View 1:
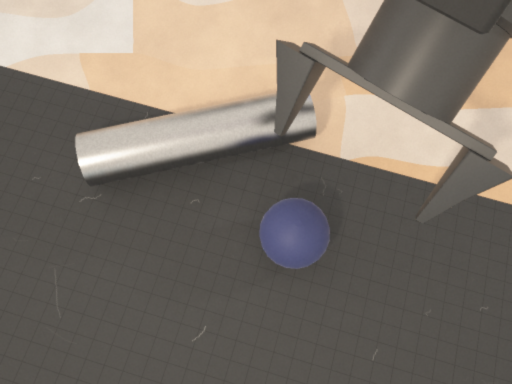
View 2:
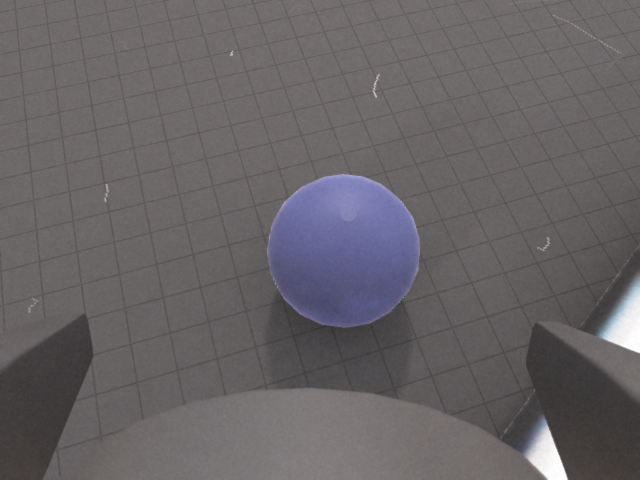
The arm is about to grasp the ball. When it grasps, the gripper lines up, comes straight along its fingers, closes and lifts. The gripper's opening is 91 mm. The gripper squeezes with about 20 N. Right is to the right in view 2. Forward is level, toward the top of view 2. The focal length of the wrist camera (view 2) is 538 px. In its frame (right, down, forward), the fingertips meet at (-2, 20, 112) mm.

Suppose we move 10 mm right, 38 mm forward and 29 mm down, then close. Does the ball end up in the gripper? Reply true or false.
true

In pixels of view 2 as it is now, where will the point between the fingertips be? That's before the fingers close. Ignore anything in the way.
(345, 236)

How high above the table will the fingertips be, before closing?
29 mm
